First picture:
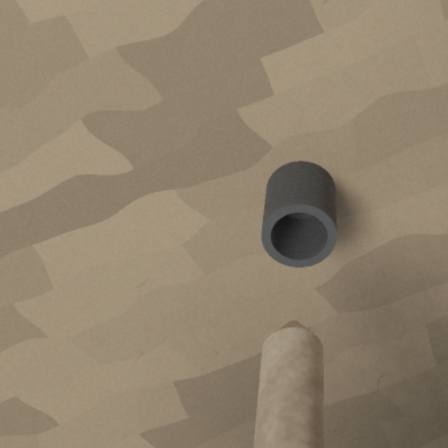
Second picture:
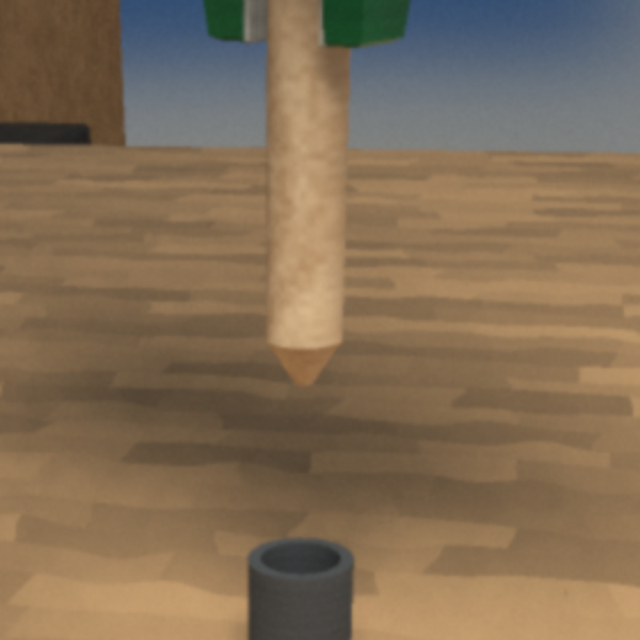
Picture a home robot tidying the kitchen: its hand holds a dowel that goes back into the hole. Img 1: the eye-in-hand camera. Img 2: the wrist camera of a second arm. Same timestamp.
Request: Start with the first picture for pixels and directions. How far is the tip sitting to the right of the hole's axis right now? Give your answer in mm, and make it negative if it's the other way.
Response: -0.3

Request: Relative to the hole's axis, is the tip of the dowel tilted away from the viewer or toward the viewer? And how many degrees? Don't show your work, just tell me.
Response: 0.1° toward

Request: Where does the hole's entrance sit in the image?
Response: (299, 236)

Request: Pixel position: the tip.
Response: (294, 325)

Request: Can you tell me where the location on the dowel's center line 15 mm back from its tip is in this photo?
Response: (291, 384)

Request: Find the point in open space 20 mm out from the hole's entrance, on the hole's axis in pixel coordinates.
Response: (296, 295)

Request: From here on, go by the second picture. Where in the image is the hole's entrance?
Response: (300, 558)

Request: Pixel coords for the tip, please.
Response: (303, 383)

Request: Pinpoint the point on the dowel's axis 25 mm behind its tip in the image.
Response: (306, 213)

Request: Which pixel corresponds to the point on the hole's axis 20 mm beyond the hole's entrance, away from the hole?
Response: (302, 439)

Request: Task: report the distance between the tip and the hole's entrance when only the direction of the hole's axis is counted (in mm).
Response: 29.2

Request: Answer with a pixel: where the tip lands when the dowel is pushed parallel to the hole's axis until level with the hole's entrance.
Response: (300, 559)

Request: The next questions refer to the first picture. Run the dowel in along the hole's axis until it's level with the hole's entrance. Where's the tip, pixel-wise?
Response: (297, 235)

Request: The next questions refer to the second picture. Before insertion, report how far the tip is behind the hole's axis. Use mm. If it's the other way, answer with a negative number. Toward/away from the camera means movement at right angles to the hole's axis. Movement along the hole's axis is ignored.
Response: -0.5

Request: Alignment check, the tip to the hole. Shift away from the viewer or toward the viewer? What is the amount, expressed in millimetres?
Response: 0.5 mm away
